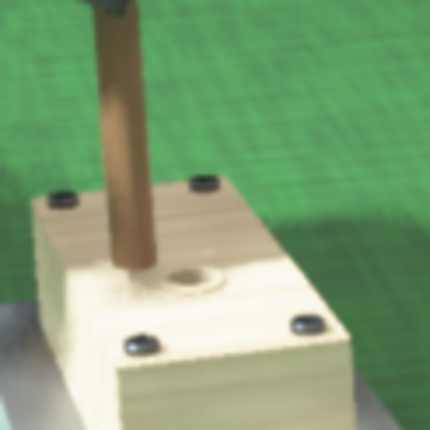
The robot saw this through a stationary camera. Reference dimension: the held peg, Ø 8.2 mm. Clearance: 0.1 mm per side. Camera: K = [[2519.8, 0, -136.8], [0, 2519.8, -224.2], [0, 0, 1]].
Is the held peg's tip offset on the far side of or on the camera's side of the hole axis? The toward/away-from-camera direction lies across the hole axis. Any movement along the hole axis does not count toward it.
Far side
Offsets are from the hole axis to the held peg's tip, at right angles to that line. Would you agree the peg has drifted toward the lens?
No
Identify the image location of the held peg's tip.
[134, 262]
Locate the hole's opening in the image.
[190, 277]
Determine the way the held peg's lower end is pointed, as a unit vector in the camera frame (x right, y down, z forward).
[0.09, 0.98, 0.16]
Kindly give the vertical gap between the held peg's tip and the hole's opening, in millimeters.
2 mm
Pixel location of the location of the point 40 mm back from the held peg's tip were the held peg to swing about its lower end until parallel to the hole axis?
[118, 45]
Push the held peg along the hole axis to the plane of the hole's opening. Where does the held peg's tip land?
[135, 271]
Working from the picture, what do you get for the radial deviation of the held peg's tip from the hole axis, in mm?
11 mm
